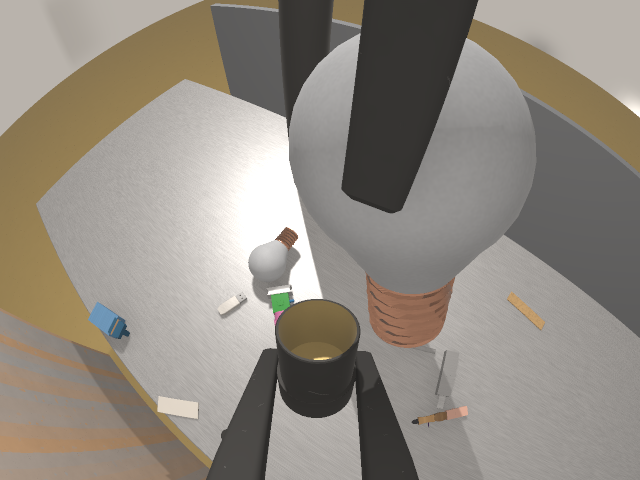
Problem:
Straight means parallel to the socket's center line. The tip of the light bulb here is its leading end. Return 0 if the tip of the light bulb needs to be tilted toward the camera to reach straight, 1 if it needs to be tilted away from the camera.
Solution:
0
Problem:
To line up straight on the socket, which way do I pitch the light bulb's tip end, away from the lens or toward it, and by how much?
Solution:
Toward the lens, 6°
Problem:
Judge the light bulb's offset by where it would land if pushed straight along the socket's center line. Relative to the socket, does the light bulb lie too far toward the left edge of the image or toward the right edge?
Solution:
It lies too far toward the right edge.
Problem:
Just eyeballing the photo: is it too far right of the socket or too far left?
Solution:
It's too far right.
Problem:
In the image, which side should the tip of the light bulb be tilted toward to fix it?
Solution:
Left
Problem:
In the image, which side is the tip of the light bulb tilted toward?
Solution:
Right
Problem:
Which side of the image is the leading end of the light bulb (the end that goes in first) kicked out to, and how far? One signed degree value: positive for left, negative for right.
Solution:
-9°
